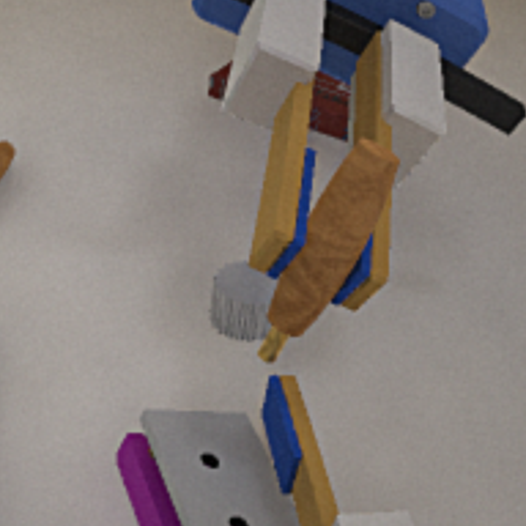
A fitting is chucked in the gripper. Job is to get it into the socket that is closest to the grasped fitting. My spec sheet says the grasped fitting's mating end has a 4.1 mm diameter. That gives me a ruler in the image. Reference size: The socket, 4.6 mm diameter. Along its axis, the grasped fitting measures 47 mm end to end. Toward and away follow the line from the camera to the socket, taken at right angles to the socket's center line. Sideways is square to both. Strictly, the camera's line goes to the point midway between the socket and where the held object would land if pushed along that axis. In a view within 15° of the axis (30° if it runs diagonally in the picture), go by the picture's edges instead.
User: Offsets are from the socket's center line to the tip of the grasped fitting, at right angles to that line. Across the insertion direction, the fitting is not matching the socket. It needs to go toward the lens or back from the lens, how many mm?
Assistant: Toward the lens, 3 mm.
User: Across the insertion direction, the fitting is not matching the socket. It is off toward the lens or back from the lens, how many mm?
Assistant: Back from the lens, 3 mm.
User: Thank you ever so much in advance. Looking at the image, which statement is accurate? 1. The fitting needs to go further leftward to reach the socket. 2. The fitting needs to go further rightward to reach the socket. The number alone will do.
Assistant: 2
